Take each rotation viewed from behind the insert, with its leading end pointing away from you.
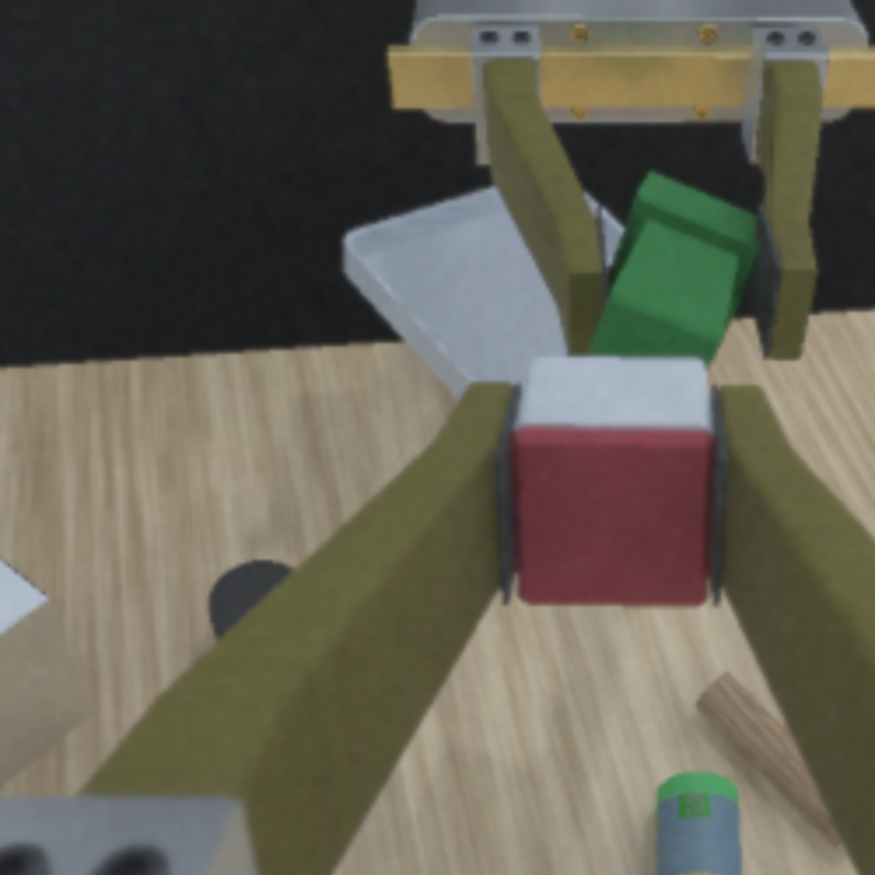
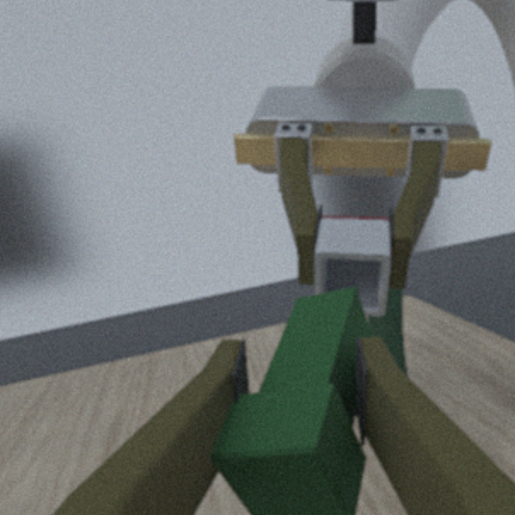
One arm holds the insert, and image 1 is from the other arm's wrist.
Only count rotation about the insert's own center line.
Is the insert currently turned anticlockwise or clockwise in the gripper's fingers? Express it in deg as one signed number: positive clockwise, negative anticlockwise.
-20

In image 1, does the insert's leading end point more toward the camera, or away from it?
toward

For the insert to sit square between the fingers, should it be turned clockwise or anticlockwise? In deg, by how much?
20° clockwise
